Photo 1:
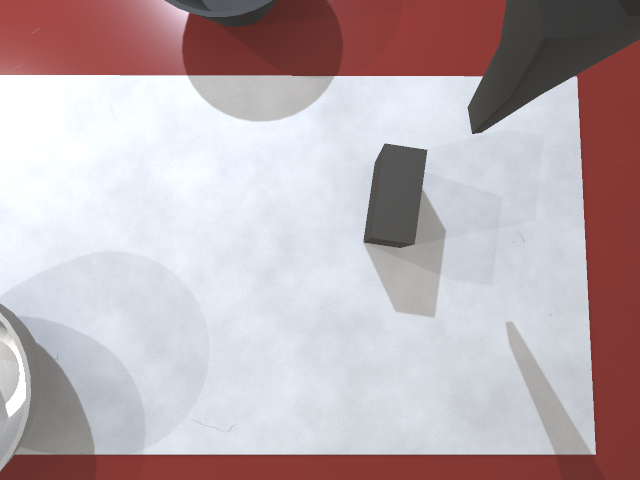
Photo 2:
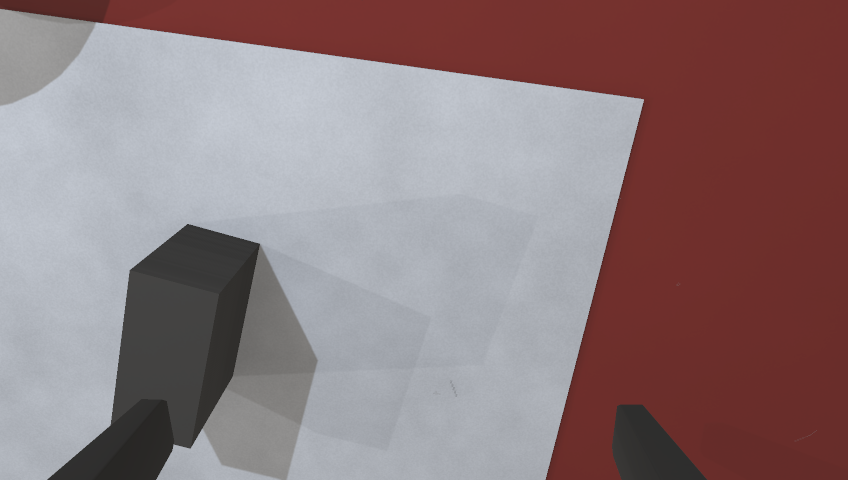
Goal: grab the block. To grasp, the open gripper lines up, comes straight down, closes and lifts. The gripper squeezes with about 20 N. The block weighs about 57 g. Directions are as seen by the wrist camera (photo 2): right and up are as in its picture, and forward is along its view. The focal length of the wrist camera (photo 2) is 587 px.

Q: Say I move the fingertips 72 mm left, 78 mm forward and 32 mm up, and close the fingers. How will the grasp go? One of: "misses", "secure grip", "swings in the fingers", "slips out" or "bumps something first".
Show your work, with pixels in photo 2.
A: Open fingertips: [56, 258] and [325, 259]
Their height above the table: 13 mm
Way in: clear.
The fingers overlap it by 29 mm from their tips.
Width at the pads: 28 mm
Once gripped, the pads press on it about 5° from head-on.
Weight: about 57 g
Center of mass: [189, 331], 25 mm horizontally from the middle of where it's gripped
The pads can hold that.
Answer: secure grip

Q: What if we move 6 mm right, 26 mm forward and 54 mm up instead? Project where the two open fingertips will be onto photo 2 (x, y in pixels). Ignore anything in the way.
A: [238, 176] and [605, 176]

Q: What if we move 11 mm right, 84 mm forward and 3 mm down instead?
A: [303, 356] and [566, 359]

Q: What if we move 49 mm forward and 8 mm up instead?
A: [242, 343] and [559, 345]

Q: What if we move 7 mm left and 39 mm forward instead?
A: [207, 377] and [543, 380]

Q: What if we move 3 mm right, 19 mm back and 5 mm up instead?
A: [140, 426] and [668, 433]

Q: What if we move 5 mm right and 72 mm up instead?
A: [193, 75] and [637, 73]
